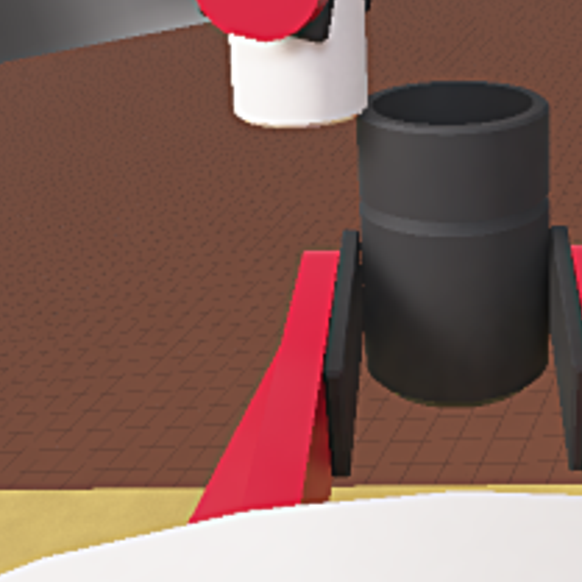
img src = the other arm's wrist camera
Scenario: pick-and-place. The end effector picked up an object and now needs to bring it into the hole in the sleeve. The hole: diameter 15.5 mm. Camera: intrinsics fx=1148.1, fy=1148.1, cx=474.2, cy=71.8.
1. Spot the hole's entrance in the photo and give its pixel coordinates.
(452, 102)
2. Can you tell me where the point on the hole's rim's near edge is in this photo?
(458, 124)
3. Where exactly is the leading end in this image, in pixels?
(302, 110)
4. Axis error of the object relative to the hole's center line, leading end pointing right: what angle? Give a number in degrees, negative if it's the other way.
0
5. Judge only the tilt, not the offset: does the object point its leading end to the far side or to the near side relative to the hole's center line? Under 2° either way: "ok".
ok
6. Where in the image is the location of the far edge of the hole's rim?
(447, 83)
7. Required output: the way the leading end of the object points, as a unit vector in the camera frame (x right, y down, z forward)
[0.01, 0.97, 0.23]
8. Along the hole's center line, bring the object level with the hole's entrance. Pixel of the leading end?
(302, 112)
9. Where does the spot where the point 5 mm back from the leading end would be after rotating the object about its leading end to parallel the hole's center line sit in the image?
(299, 58)
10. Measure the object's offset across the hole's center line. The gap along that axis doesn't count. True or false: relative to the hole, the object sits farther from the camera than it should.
False
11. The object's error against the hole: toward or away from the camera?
Toward
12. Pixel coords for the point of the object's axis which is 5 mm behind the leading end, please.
(299, 58)
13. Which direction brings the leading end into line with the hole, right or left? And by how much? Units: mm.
14.2 mm right
